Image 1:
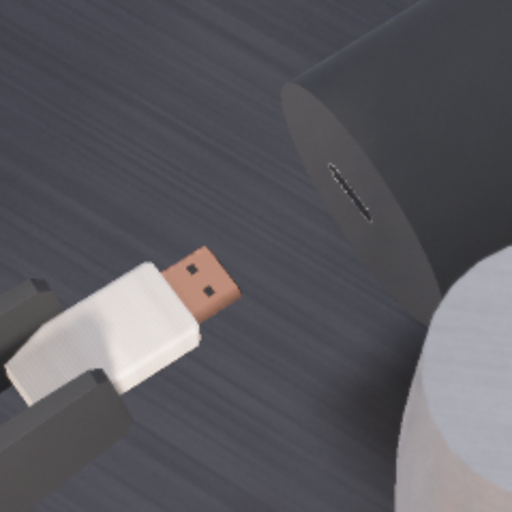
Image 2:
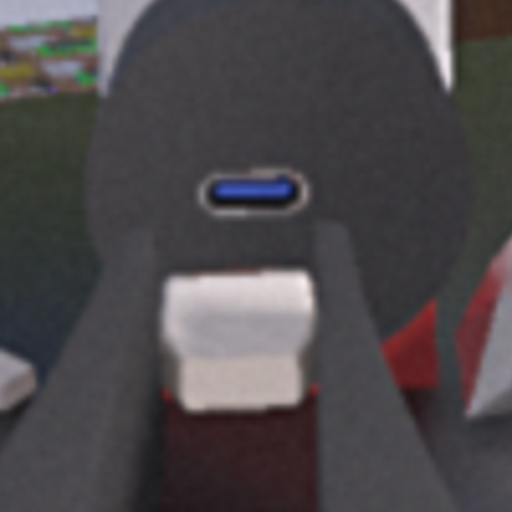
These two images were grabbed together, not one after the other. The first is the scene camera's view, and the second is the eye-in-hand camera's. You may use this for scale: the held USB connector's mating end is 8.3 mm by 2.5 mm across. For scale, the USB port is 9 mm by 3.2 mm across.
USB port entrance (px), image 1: (350, 192)
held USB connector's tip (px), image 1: (223, 270)
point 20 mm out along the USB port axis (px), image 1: (213, 281)
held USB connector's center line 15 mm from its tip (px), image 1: (118, 336)
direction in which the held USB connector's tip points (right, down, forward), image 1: [0.77, -0.46, 0.45]
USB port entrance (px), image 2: (253, 193)
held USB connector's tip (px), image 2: (236, 283)
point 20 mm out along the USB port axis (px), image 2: (253, 263)
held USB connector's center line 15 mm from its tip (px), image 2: (238, 332)
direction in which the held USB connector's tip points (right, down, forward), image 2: [-0.04, -0.18, 0.98]
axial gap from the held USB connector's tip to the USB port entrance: 18 mm
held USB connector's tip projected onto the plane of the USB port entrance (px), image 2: (238, 219)
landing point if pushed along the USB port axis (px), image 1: (344, 192)

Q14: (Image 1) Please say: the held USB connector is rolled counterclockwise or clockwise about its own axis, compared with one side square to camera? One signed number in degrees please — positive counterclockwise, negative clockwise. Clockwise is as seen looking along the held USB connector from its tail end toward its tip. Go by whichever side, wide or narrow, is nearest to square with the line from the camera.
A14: 24

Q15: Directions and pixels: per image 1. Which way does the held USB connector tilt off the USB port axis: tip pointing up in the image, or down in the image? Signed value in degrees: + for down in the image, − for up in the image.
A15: 1

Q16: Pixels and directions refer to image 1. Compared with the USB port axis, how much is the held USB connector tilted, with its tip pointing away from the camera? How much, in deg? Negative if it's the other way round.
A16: 5

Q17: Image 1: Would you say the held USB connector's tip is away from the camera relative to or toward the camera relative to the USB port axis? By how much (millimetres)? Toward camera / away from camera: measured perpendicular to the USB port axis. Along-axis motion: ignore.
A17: away, 3 mm
